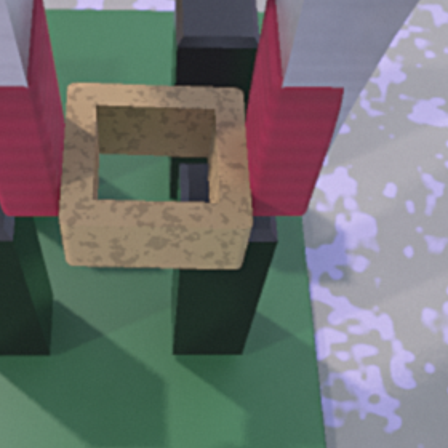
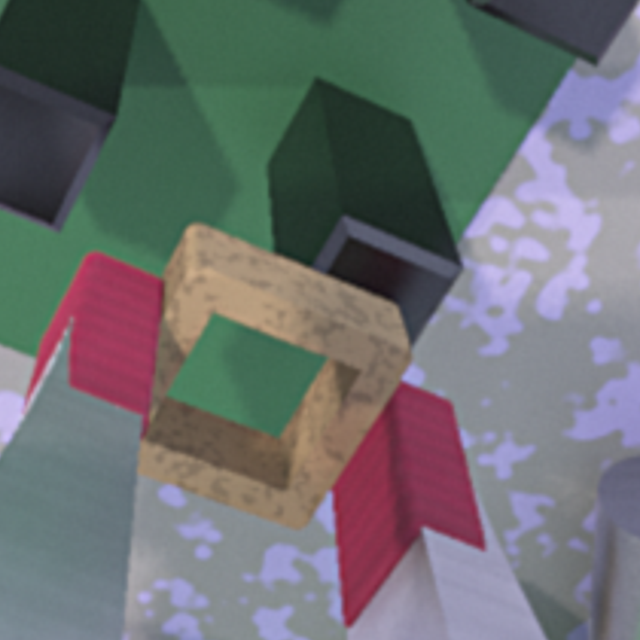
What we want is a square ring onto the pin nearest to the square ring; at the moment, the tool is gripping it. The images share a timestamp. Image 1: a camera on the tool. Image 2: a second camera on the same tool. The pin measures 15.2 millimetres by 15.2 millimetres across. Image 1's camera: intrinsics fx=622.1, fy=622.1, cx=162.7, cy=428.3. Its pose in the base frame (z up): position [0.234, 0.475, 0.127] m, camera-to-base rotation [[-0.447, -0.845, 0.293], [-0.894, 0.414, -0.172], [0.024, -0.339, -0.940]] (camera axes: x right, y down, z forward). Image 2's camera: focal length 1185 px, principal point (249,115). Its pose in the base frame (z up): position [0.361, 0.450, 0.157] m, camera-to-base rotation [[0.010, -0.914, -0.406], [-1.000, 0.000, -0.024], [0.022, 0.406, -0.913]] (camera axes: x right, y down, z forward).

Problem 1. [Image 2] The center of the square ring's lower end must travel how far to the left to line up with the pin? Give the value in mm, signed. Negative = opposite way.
-14.0
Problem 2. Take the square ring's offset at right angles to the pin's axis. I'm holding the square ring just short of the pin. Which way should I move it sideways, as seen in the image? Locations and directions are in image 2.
Right.
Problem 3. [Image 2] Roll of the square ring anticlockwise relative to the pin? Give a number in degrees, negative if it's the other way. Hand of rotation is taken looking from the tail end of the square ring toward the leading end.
0
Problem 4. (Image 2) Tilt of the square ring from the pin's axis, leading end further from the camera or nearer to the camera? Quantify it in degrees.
1° further
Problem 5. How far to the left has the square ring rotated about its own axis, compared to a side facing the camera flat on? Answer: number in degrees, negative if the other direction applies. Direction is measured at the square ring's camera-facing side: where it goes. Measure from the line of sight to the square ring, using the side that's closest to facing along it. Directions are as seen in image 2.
-31
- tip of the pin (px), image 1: (228,196)
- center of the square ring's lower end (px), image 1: (154,198)
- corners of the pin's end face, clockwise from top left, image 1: (187,164), (265,165), (271,229), (190,229)
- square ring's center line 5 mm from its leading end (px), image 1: (155,172)
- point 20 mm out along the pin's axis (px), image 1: (247,89)
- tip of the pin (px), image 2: (372,302)
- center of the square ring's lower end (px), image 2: (246,355)
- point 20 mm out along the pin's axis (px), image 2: (397,418)
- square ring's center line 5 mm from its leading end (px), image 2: (248,383)
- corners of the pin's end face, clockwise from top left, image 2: (348,234), (451,278), (394,365), (294,325)
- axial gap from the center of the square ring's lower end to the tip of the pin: 8.0 mm
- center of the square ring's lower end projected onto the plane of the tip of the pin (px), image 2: (244,312)
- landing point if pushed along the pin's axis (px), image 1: (153,234)
